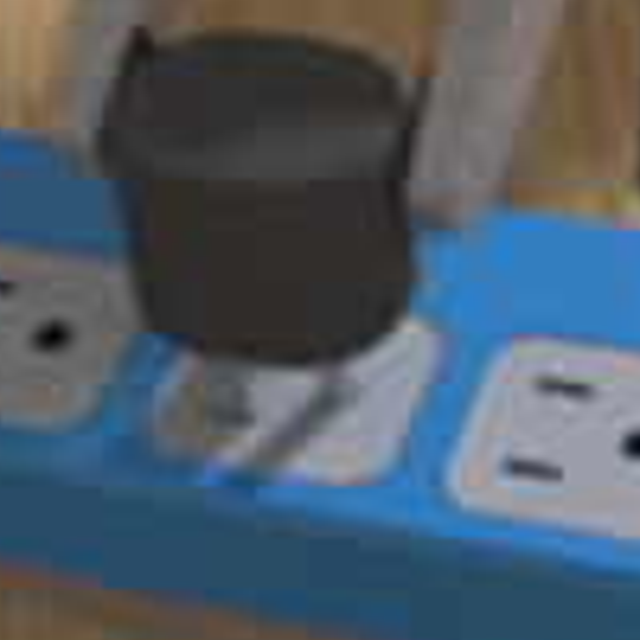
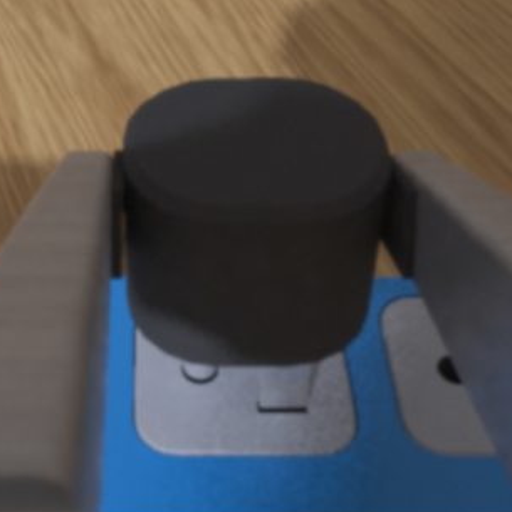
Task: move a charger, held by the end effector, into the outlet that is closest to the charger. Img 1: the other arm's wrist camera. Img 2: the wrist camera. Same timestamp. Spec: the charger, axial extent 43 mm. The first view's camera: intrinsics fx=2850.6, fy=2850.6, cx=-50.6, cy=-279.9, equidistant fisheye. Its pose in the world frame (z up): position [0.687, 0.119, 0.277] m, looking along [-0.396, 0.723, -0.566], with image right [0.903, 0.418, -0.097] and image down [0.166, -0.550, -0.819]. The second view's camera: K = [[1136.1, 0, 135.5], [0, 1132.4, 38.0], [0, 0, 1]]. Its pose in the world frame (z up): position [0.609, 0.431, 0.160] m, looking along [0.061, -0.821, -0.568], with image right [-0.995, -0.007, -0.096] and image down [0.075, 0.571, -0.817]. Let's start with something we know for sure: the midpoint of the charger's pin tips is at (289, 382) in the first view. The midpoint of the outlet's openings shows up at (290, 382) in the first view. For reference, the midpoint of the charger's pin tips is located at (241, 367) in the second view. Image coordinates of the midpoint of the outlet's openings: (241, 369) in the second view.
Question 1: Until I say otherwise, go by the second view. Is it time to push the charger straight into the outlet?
Yes. It's lined up and straight, so guide it straight in.
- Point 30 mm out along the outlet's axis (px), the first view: (262, 194)
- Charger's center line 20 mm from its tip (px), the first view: (273, 258)
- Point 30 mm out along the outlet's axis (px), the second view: (252, 214)
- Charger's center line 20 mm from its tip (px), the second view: (247, 269)
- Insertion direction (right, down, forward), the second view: [0.01, 0.82, 0.57]
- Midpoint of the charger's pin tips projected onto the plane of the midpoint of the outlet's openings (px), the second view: (241, 368)
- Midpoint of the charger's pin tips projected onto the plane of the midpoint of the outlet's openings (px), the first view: (290, 383)
